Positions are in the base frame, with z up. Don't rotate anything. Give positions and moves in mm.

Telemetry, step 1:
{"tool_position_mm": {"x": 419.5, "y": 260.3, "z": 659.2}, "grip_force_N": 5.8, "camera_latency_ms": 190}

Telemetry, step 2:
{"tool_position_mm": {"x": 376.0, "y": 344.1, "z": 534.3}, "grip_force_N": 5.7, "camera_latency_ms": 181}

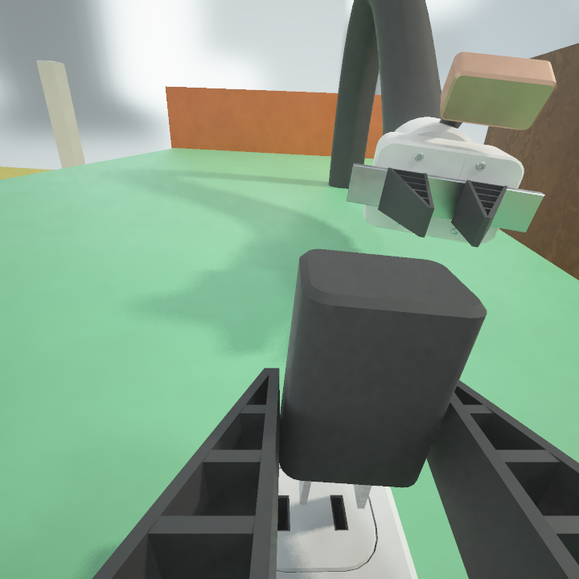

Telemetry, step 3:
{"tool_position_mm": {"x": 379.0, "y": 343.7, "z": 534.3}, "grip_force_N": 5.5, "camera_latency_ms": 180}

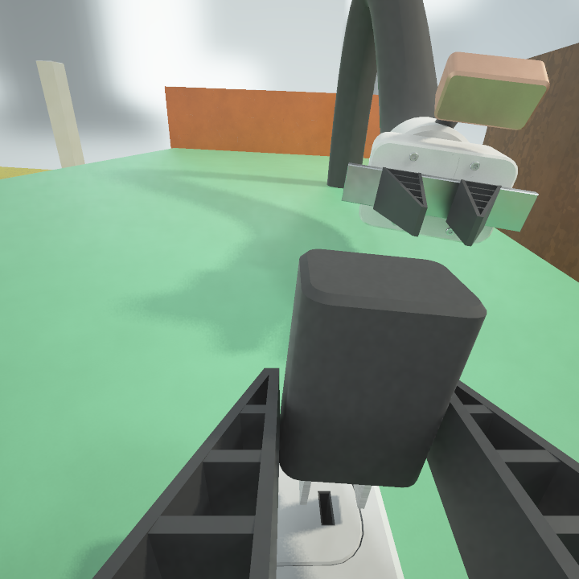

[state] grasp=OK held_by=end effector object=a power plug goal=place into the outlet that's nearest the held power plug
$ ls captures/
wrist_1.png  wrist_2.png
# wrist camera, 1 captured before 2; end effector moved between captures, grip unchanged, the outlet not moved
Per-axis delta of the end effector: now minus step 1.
{"x": -40.5, "y": 83.4, "z": -124.9}
